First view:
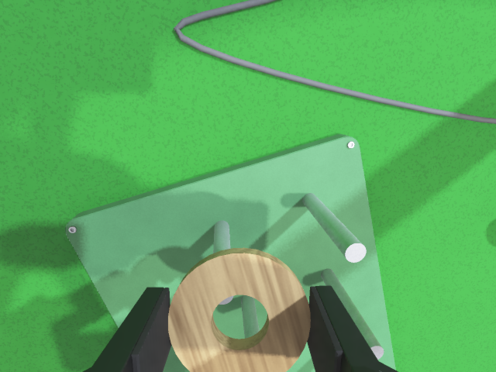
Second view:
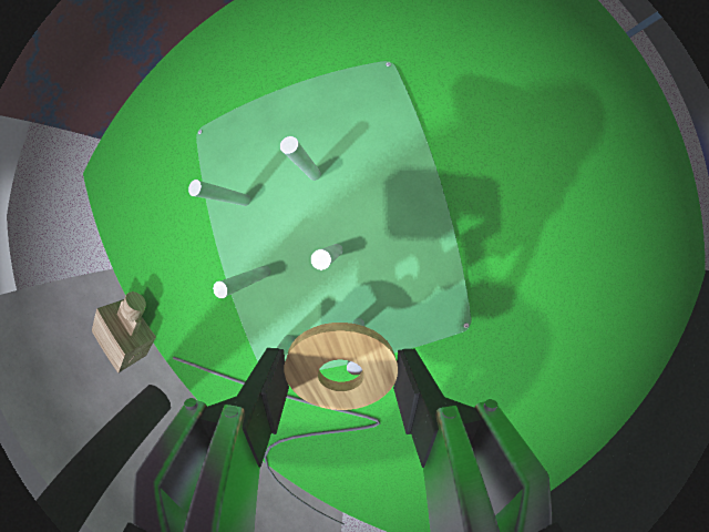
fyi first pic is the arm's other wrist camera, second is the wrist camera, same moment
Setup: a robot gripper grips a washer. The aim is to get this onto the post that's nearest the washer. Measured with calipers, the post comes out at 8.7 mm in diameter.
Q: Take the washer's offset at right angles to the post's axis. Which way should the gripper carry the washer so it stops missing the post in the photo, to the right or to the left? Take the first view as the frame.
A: It should carry it to the left.

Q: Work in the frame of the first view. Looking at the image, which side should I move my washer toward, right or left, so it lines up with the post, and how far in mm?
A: Left, 6.5 mm

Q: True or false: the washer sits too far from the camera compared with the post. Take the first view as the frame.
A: True

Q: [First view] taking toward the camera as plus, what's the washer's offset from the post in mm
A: -4.1 mm

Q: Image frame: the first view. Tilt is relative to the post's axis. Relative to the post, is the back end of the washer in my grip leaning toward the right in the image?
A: No

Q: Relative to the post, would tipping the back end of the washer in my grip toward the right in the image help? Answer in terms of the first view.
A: Yes

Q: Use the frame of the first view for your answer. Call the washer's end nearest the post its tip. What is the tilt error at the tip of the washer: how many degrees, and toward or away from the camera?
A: 12° away from the camera

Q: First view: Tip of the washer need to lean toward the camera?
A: Yes

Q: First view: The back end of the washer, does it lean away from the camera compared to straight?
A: No
